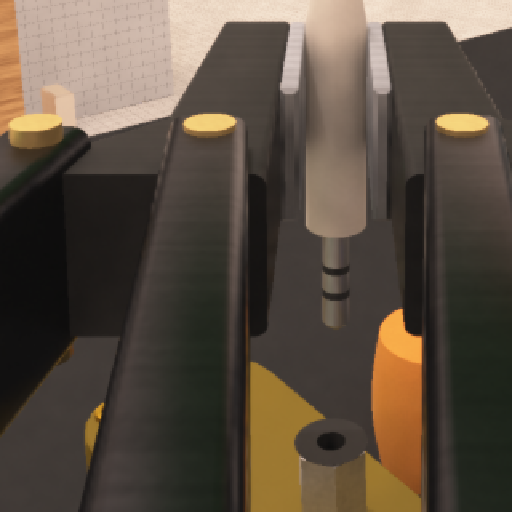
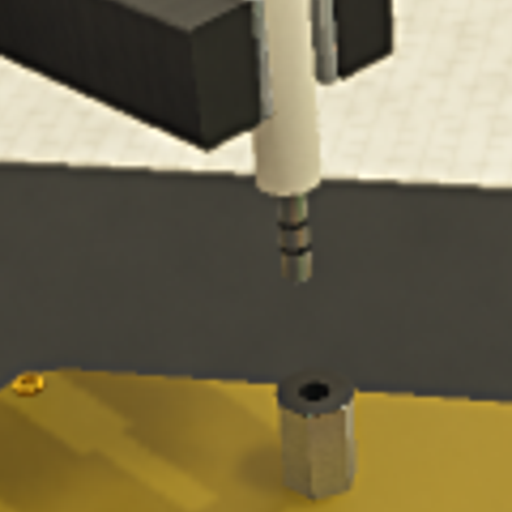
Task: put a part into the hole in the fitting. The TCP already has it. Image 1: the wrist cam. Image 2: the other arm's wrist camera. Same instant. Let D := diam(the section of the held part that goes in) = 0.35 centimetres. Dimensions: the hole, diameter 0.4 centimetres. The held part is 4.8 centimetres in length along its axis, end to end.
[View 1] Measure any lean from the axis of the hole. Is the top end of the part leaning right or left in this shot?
Right.
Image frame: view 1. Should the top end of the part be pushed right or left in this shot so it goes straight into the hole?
Left.
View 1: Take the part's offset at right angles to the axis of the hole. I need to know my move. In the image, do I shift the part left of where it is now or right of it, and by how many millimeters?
Left of it, 1 mm
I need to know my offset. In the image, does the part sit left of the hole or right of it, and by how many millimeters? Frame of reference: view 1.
Right of it, 1 mm
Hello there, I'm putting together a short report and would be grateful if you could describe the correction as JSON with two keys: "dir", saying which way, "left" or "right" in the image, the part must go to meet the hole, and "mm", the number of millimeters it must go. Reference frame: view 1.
{"dir": "left", "mm": 1}
